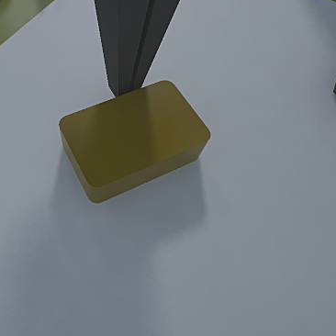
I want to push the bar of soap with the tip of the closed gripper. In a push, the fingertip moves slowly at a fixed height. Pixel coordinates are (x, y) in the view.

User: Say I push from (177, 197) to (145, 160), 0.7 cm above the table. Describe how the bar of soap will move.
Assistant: It slides along with almost no turn.
